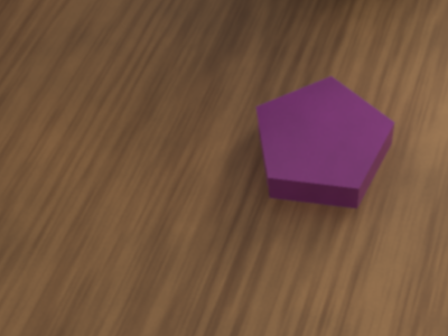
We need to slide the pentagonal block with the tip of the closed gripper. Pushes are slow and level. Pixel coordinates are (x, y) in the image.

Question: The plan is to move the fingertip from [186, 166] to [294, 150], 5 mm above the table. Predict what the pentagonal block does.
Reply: It slides along with almost no turn.
